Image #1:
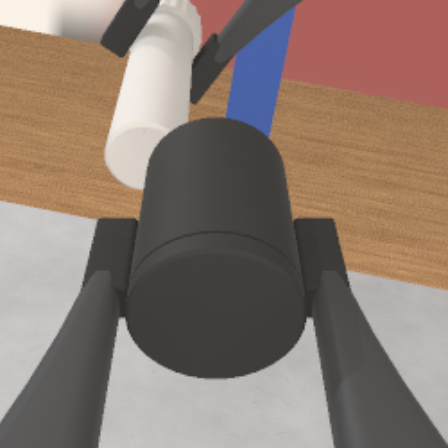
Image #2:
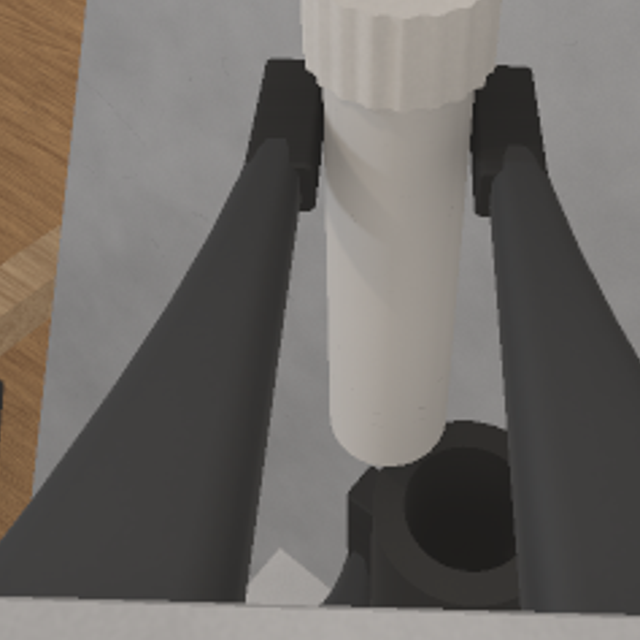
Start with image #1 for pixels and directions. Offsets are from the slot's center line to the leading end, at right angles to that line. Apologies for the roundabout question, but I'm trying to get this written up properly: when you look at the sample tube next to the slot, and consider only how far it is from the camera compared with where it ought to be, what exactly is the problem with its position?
It's too far from the camera

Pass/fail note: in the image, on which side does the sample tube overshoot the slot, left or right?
Left

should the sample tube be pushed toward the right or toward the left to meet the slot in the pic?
toward the right
